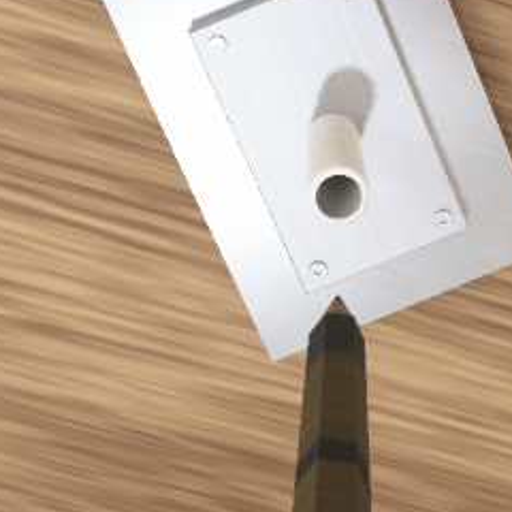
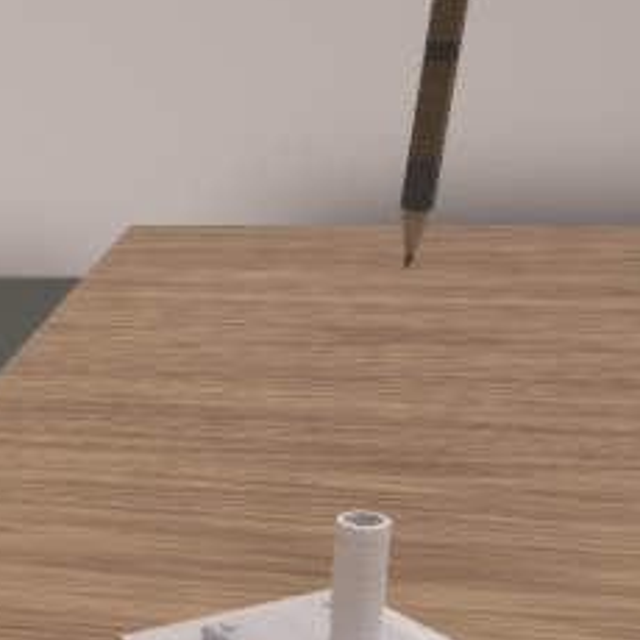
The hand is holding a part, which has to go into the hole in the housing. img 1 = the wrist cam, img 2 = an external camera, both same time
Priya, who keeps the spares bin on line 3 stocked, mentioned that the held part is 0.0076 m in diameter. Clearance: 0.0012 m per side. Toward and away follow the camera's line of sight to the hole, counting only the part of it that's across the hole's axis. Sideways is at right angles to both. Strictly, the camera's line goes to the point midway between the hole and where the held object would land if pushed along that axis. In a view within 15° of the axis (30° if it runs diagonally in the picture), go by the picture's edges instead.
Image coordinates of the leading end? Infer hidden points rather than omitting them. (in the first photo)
x=337, y=297
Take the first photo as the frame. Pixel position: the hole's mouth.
x=338, y=197
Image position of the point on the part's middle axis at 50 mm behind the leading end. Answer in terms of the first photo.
x=333, y=478
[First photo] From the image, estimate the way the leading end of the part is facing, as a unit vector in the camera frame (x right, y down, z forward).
[-0.01, -0.08, 1.00]
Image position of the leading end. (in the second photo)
x=407, y=268
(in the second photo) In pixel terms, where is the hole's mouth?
x=363, y=519
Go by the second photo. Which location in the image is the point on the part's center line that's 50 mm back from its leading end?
x=442, y=51
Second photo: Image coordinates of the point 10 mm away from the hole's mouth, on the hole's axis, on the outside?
x=365, y=482
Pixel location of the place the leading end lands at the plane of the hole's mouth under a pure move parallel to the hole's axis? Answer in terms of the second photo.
x=386, y=532
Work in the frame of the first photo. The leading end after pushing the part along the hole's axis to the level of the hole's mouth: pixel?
x=325, y=150
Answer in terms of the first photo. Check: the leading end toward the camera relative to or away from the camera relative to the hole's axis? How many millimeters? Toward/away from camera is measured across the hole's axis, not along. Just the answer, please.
Toward, 10.4 mm
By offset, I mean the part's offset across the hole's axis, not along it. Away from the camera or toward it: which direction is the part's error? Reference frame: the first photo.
Toward the camera.
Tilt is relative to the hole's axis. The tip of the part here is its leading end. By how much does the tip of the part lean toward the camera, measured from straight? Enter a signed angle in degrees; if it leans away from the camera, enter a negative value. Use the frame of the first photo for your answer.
-6°
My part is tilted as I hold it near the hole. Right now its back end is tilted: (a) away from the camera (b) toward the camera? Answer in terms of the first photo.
b
